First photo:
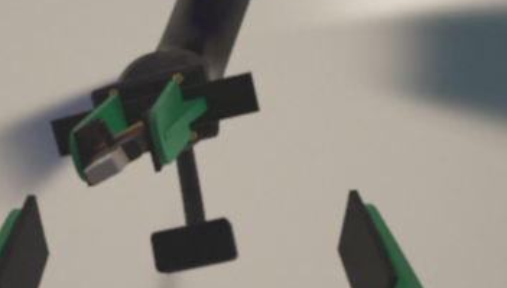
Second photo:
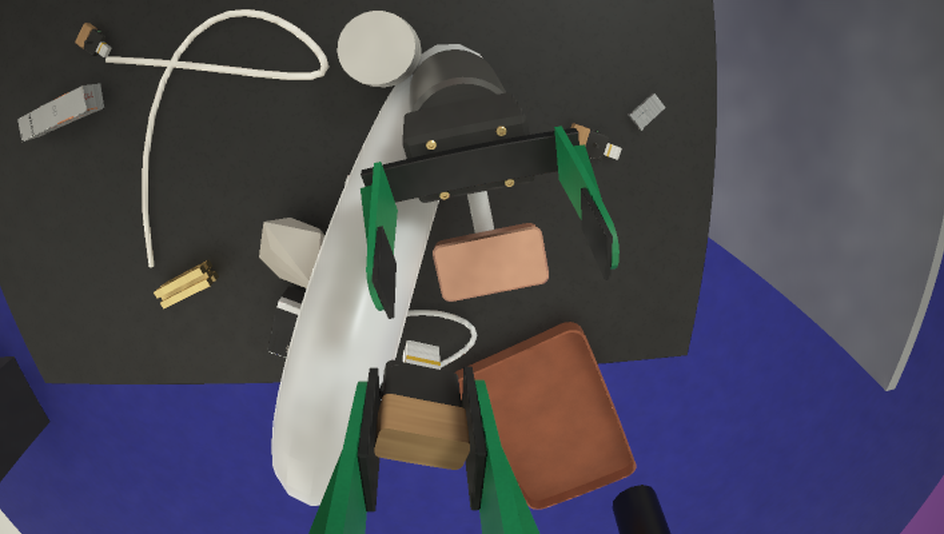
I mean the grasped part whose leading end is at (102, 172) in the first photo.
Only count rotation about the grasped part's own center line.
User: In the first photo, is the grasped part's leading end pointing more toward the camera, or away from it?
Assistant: Toward
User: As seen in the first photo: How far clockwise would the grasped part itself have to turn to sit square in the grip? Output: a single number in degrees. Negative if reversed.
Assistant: 15
